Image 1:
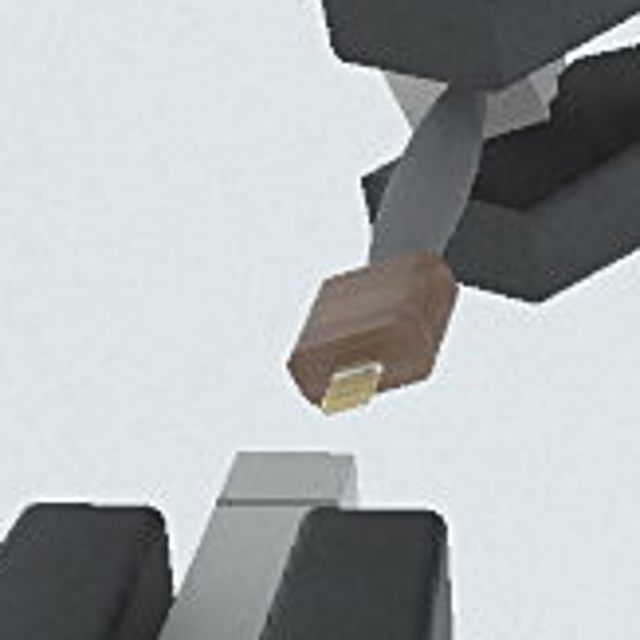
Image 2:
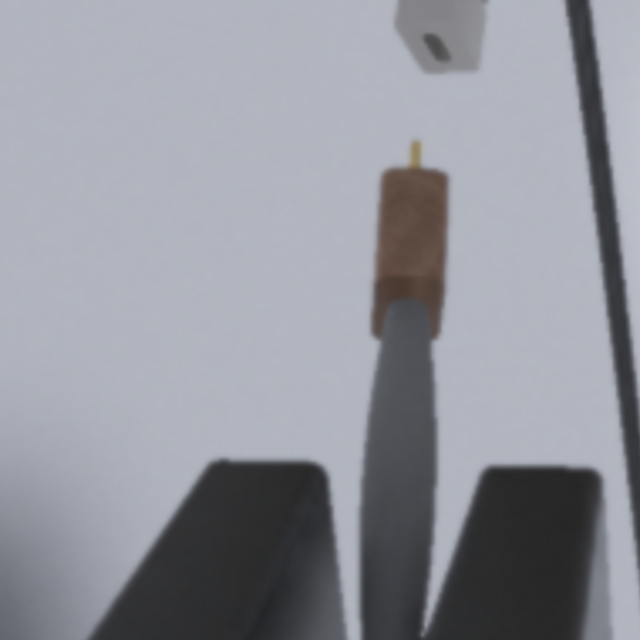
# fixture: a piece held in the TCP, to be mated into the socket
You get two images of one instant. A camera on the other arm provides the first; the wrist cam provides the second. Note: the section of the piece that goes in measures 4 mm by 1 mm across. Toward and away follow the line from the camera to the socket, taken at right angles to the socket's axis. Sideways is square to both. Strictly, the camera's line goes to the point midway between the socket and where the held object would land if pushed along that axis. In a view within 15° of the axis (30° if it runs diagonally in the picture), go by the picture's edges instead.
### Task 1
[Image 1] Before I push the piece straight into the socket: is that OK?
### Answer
Not yet. Swing the piece's back end 7 degrees farther from the camera, pivoting on its leading end. Turn it 22 degrees counterclockwise, as seen from its back end. Shift the piece 1.2 mm left. Then slide it straight in.

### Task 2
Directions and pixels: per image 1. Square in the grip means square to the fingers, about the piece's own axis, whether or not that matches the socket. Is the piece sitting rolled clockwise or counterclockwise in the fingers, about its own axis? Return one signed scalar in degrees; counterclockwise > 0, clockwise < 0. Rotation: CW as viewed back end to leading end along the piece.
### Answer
-14
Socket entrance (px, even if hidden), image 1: (298, 484)
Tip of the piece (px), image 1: (345, 405)
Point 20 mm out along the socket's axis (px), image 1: (350, 341)
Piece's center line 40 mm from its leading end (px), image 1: (452, 126)
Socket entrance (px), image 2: (437, 47)
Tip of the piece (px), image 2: (415, 153)
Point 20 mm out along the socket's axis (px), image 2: (406, 262)
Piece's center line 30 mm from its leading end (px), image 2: (398, 493)
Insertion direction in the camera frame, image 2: [0.02, -0.88, 0.48]
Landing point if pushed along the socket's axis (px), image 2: (431, 40)
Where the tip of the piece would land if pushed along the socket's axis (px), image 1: (316, 485)
